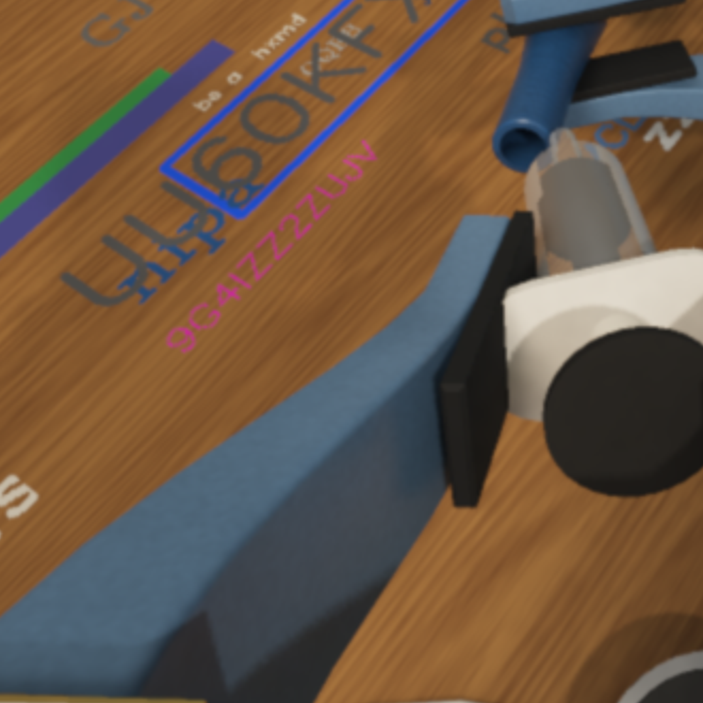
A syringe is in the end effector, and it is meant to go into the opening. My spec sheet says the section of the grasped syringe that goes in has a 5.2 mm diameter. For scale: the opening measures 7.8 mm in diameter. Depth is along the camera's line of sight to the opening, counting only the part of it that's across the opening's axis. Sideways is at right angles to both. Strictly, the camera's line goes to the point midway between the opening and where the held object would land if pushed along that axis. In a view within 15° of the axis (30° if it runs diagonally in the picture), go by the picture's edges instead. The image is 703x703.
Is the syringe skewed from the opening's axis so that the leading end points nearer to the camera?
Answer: No

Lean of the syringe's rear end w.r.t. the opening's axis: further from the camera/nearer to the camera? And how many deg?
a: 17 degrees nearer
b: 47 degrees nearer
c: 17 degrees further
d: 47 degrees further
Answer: a

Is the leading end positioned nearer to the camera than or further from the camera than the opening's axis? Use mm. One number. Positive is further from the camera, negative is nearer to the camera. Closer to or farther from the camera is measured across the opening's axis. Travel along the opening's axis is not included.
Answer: -4.9

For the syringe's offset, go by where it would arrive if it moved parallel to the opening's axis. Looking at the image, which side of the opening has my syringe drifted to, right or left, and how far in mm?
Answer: Right, 5.6 mm

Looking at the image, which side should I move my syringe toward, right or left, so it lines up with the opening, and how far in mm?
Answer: Left, 5.6 mm

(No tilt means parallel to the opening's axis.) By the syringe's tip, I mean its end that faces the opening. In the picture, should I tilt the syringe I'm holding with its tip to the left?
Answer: No

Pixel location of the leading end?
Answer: (562, 140)

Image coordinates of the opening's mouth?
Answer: (523, 148)

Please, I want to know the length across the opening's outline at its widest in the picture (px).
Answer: 48 px

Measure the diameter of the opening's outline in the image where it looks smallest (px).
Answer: 39 px

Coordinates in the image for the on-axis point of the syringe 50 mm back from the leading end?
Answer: (599, 271)

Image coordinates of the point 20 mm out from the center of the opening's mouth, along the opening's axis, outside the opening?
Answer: (499, 219)

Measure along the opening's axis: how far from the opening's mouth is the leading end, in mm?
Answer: 1.8 mm
